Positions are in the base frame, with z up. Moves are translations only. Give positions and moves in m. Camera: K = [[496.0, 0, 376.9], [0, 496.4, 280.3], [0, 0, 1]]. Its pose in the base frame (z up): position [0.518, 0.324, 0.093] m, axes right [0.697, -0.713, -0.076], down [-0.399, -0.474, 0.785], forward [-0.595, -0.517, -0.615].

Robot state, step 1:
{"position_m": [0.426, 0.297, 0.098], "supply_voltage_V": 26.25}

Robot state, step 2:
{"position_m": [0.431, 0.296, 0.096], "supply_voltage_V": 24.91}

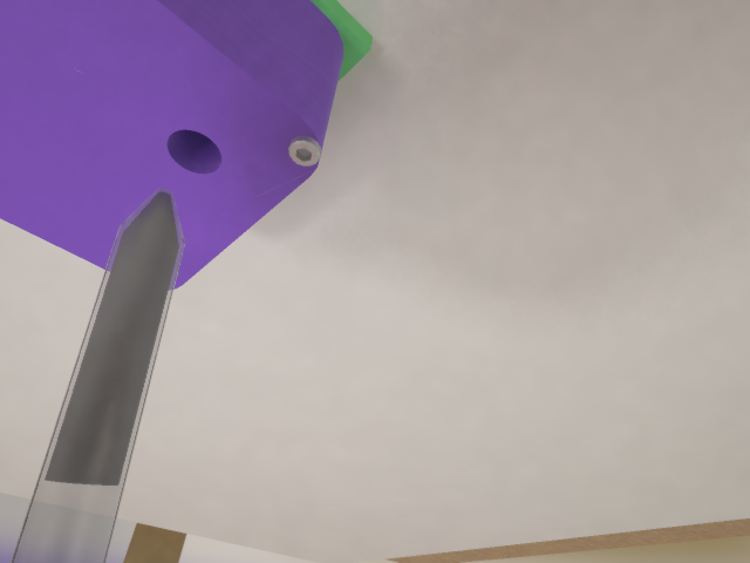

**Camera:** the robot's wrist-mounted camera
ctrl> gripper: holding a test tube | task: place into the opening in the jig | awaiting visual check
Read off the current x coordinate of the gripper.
0.431 m
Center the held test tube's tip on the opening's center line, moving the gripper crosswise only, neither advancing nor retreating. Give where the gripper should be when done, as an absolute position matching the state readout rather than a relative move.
[0.425, 0.293, 0.096]
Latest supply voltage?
24.91 V
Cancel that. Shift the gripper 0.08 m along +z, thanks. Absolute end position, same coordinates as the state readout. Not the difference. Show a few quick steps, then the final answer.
Now at [0.431, 0.296, 0.096]
Move by [0.000, 0.000, 0.080]
x: 0.431 + 0.000 = 0.431
y: 0.296 + 0.000 = 0.296
z: 0.096 + 0.080 = 0.176
Answer: [0.431, 0.296, 0.176]
